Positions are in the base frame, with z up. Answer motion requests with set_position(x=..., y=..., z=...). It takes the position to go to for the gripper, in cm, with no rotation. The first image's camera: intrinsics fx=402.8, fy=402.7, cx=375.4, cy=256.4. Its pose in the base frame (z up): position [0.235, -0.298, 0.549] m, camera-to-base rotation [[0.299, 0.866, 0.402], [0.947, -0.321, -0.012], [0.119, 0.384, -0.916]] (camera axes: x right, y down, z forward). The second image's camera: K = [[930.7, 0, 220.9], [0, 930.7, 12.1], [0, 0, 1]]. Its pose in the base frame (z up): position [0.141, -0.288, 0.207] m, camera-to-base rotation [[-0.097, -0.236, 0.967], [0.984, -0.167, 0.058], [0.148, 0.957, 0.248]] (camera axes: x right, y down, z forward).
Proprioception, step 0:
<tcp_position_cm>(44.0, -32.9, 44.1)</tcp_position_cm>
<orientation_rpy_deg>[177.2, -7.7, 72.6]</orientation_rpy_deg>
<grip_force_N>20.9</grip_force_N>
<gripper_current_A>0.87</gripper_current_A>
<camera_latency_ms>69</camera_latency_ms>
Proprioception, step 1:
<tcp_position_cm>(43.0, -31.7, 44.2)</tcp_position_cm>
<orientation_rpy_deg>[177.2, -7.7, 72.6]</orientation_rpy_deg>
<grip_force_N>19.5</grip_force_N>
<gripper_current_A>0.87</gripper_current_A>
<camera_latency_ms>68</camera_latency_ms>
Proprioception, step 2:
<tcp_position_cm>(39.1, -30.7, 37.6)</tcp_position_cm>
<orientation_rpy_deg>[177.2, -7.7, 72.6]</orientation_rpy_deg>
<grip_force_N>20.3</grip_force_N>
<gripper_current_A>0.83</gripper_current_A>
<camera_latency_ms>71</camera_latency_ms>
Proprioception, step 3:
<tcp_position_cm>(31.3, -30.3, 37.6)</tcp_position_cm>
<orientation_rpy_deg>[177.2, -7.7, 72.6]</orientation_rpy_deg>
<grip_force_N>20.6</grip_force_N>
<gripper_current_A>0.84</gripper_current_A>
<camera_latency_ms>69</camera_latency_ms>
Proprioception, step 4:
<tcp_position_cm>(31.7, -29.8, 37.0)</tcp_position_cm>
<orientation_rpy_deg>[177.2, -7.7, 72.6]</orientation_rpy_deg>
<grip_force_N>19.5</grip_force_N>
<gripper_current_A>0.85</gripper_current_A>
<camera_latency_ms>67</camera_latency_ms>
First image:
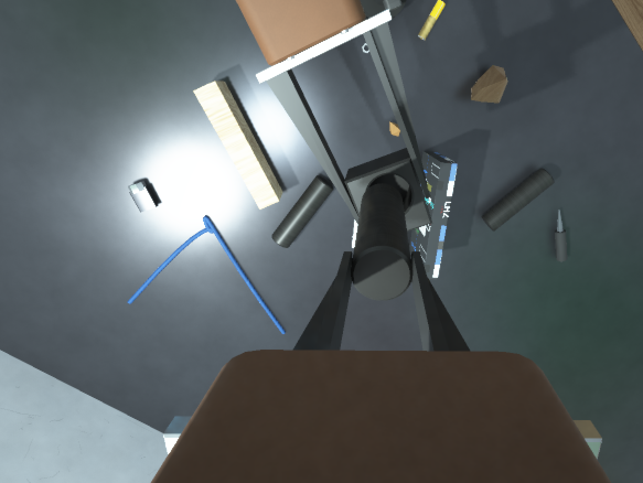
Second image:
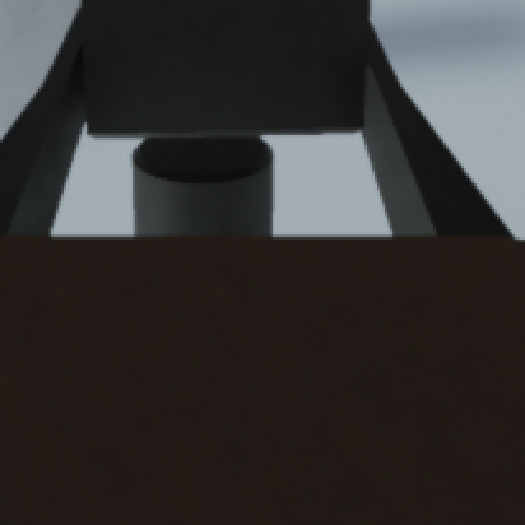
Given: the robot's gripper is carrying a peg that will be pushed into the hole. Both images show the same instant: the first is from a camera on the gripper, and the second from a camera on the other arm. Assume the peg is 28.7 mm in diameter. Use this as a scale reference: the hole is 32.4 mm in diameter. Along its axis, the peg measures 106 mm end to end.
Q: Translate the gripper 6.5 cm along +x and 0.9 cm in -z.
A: set_position(x=38.2, y=-29.8, z=36.1)
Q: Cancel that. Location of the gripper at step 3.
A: (31.3, -30.3, 37.6)
